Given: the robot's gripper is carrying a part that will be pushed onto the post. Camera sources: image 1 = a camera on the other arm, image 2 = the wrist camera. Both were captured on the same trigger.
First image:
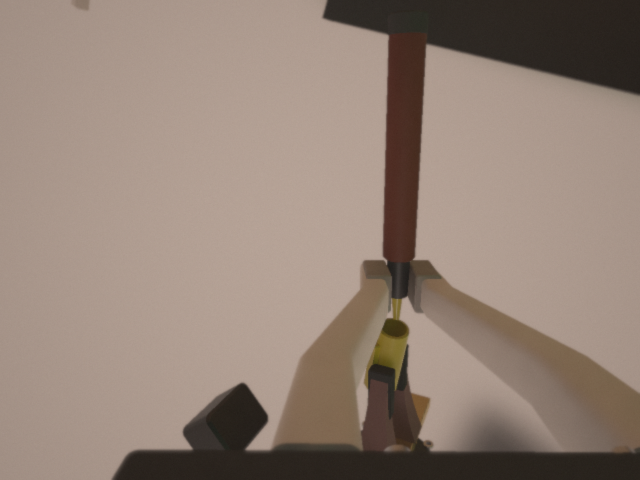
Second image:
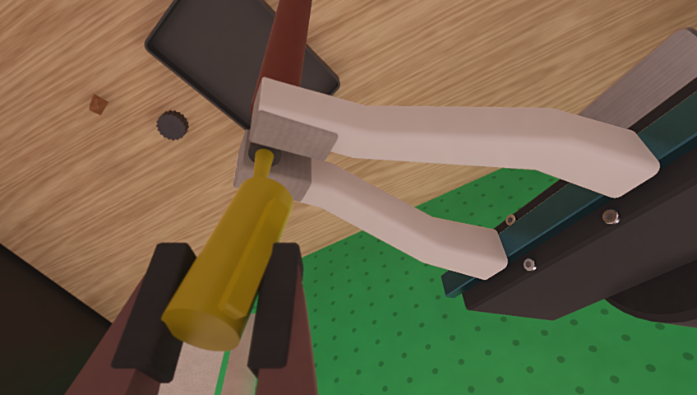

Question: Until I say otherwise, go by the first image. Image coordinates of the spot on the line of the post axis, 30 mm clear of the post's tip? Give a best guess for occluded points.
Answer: (393, 380)
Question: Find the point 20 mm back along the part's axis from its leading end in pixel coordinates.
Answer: (386, 362)
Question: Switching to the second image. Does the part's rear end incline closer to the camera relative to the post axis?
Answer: yes
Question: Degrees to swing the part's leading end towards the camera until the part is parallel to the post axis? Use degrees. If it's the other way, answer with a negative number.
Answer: +7
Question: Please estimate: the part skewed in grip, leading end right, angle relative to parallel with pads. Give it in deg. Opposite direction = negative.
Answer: +9
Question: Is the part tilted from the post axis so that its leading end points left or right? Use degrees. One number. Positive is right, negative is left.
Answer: +11
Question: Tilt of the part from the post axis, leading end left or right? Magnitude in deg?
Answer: right, 11 degrees
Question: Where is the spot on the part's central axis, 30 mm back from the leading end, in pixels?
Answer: (208, 315)
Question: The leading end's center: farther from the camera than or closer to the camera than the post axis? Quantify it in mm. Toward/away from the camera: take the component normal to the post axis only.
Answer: closer, 0.7 mm
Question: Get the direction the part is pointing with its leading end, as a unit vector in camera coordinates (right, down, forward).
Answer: [0.15, -0.64, 0.75]
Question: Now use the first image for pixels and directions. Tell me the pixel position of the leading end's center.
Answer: (394, 327)
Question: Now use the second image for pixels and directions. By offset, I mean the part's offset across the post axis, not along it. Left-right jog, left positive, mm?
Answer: 2.3 mm
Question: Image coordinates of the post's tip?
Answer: (258, 187)
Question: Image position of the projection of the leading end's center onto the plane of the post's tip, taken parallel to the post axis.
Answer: (268, 187)
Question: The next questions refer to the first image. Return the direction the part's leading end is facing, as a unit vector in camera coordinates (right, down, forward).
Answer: [0.08, -0.86, -0.51]
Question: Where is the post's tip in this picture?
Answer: (396, 318)
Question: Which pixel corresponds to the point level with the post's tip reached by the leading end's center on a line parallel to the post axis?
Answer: (394, 320)
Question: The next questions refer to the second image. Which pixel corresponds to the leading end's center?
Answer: (266, 198)
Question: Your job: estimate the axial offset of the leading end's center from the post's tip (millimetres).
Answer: 3.1 mm
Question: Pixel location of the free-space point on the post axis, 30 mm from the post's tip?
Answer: (232, 313)
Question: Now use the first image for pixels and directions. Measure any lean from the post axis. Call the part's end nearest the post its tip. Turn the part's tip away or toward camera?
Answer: away
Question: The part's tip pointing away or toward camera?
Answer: toward
